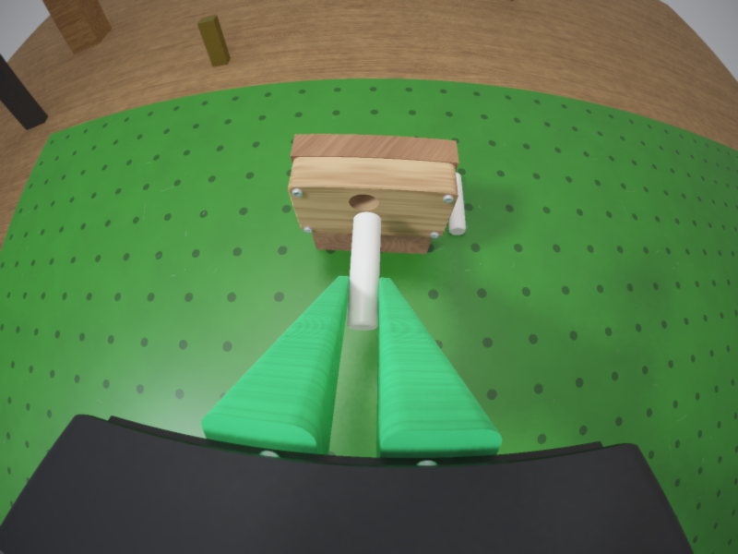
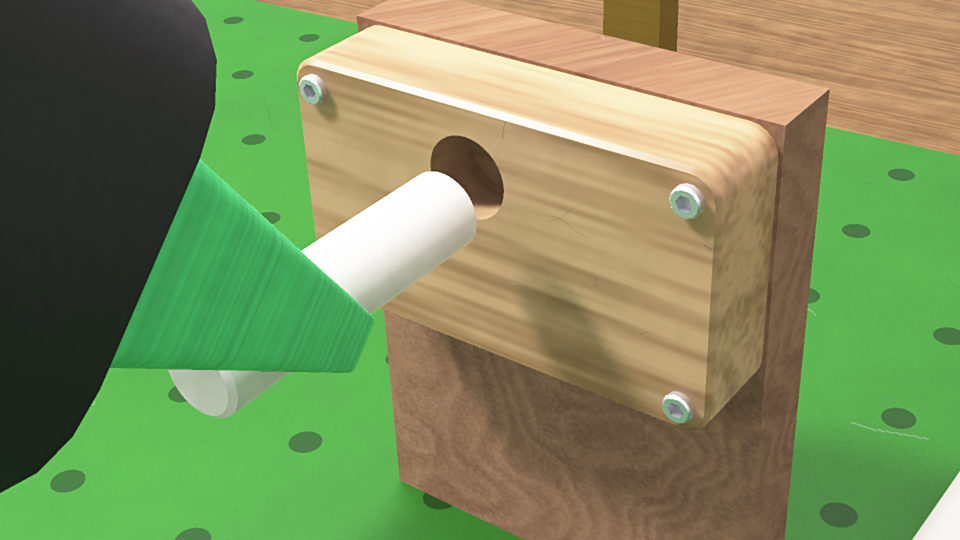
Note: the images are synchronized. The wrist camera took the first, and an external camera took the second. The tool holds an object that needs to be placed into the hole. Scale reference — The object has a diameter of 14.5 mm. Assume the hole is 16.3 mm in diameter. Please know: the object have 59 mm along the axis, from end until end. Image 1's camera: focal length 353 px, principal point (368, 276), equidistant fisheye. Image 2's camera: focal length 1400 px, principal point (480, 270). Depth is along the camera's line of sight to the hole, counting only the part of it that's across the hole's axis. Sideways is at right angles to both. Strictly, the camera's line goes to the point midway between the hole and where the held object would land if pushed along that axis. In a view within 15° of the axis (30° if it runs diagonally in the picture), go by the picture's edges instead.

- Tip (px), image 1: (367, 218)
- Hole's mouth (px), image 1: (363, 202)
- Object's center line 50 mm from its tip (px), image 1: (362, 309)
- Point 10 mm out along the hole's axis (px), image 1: (362, 218)
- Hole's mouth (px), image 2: (466, 178)
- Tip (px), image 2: (446, 208)
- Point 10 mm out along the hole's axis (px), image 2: (431, 201)
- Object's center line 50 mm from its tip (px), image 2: (240, 348)
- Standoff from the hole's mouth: 9.0 mm
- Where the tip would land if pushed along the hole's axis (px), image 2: (477, 186)
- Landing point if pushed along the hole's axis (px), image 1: (368, 203)
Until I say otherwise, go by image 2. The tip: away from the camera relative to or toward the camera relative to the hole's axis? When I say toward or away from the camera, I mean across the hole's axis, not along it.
Toward
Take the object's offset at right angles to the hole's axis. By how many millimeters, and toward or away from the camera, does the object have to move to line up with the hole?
1.1 mm away from the camera.
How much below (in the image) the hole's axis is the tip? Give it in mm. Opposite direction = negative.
2.4
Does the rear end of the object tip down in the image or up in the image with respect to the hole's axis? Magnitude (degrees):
0.0°
